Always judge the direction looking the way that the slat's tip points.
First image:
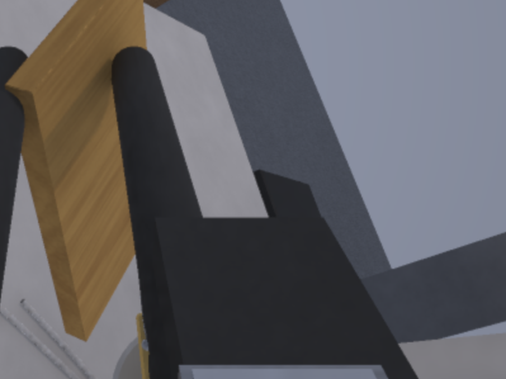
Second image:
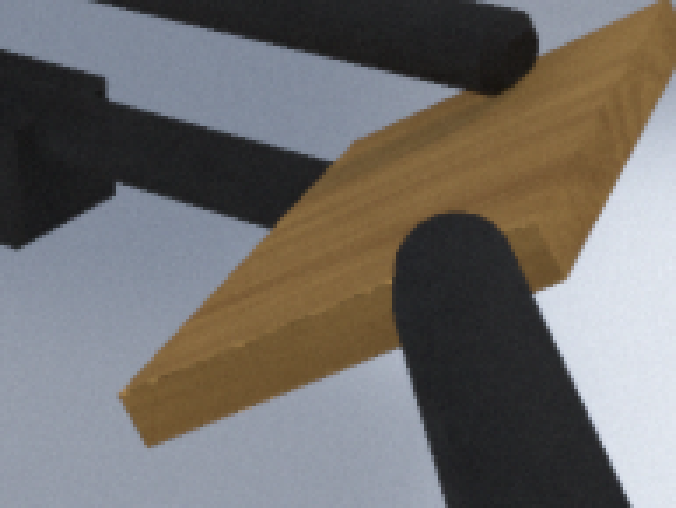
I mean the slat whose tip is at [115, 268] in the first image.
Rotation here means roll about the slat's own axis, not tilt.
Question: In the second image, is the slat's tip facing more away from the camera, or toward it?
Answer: Toward
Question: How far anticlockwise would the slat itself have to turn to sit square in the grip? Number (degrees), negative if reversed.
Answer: 29
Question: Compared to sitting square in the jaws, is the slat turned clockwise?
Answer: Yes
